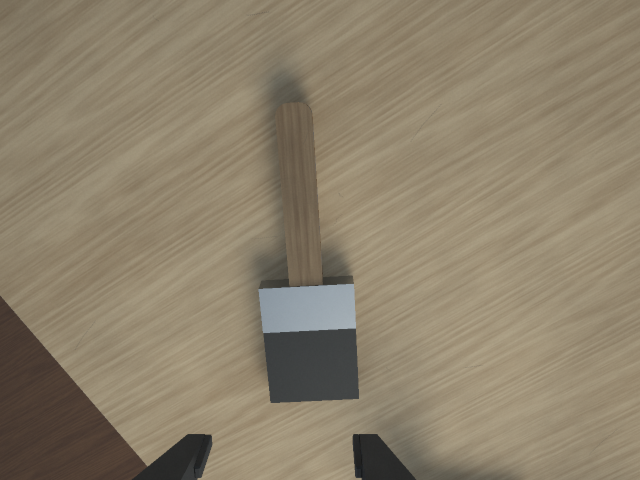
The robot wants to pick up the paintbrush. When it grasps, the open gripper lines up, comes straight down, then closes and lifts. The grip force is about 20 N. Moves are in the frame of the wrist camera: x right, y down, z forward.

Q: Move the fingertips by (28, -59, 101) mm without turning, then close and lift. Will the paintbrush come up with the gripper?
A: No.

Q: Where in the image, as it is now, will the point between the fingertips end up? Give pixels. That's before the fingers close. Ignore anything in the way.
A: (349, 251)

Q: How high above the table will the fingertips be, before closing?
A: 7 mm
